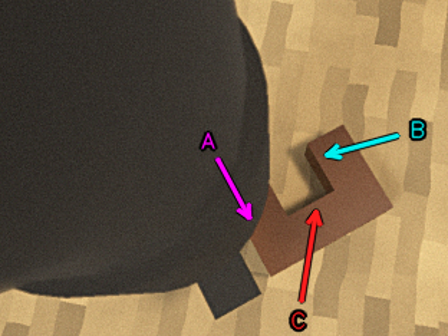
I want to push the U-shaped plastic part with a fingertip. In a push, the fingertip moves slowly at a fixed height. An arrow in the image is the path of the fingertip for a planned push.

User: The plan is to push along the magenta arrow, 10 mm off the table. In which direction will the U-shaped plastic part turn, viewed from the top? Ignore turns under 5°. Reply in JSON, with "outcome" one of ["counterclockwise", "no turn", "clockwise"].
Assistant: {"outcome": "counterclockwise"}
